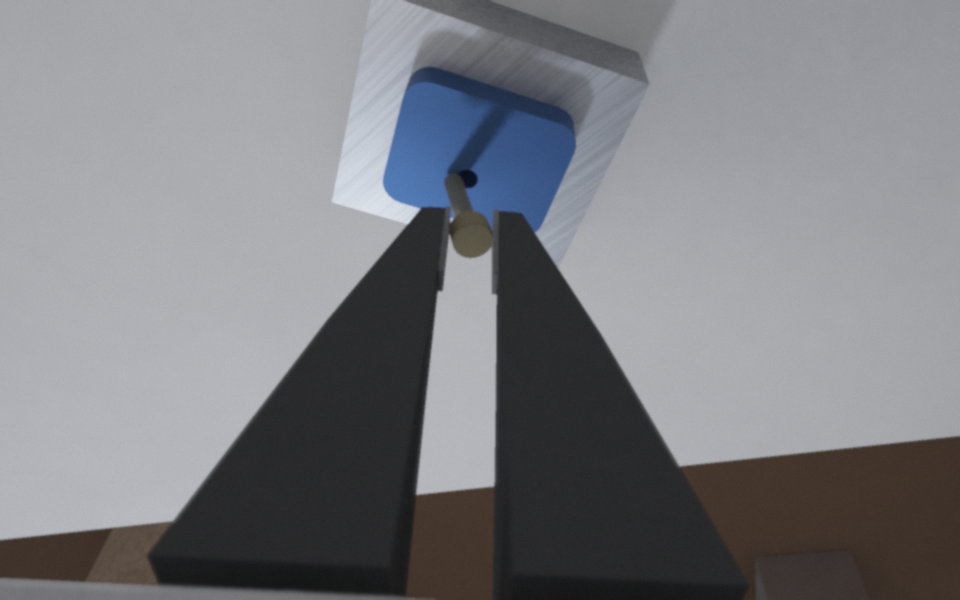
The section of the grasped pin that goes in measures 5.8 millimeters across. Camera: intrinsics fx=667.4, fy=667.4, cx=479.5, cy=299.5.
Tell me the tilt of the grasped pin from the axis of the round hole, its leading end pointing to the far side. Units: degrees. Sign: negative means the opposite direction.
5

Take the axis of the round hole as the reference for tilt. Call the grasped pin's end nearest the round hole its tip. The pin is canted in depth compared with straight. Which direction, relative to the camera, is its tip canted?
Away from the camera

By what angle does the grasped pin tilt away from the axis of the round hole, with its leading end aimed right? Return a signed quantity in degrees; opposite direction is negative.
-13

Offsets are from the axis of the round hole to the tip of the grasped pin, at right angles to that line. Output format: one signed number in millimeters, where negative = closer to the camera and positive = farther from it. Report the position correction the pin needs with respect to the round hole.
-0.8

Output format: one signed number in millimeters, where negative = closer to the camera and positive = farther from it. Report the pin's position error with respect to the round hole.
0.8
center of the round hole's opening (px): (467, 179)
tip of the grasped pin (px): (453, 182)
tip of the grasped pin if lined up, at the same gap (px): (466, 182)
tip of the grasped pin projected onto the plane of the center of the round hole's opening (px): (453, 179)
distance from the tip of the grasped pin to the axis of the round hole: 4.1 mm
